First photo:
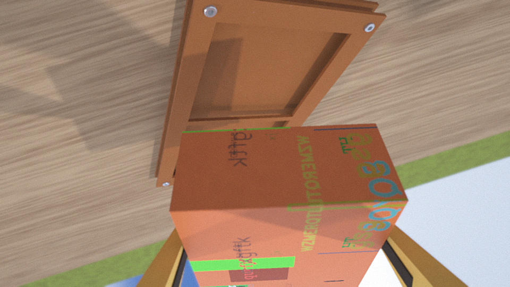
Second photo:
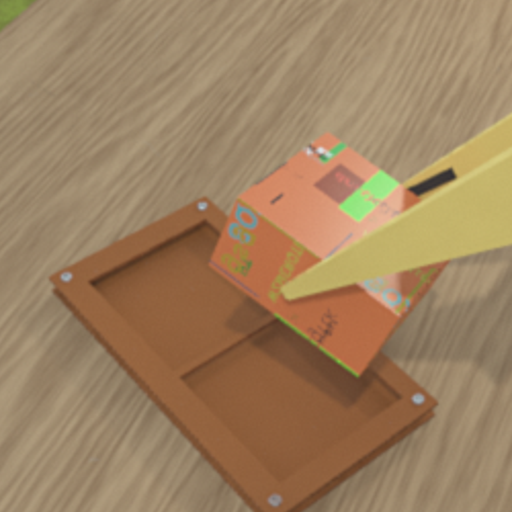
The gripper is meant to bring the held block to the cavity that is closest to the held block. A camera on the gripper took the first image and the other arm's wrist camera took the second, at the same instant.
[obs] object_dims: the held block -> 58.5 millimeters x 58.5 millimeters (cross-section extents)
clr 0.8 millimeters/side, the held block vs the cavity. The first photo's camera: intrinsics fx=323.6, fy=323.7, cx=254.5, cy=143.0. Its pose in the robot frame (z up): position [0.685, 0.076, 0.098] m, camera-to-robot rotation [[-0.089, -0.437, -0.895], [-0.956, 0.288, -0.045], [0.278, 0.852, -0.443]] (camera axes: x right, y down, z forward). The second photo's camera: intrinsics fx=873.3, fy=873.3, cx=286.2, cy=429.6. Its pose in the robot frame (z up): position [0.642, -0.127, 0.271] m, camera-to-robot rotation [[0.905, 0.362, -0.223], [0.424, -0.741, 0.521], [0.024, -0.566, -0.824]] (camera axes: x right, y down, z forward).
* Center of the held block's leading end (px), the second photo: (324, 279)
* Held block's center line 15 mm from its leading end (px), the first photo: (280, 220)
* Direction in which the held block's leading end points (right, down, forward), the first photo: [-0.04, -0.73, 0.68]
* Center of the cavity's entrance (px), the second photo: (290, 387)
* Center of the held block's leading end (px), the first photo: (276, 184)
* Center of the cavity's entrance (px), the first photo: (263, 81)

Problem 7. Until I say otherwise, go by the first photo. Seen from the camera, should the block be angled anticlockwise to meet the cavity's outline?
No

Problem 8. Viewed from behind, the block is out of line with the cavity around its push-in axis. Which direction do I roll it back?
Clockwise

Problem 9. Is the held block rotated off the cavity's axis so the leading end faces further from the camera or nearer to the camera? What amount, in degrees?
19° further
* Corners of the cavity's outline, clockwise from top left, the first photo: (216, 22), (351, 33), (292, 116), (187, 121)
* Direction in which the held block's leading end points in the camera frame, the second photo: [-0.37, 0.58, 0.73]
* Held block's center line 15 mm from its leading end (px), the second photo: (343, 247)
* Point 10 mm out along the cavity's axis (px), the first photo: (270, 98)

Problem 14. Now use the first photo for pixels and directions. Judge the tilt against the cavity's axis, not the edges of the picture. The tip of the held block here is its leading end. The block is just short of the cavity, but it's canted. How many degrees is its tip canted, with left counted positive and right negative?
-10°
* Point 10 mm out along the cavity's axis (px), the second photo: (291, 370)
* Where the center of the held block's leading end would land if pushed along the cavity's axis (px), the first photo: (241, 78)

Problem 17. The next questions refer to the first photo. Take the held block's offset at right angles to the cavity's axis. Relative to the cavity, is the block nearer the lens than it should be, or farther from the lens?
Nearer

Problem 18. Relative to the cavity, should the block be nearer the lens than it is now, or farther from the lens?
Farther
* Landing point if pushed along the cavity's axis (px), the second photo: (316, 374)
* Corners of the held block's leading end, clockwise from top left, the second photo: (208, 265), (295, 195), (427, 292), (358, 377)

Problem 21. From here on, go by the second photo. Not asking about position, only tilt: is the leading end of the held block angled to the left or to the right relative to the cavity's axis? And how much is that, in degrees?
20° left
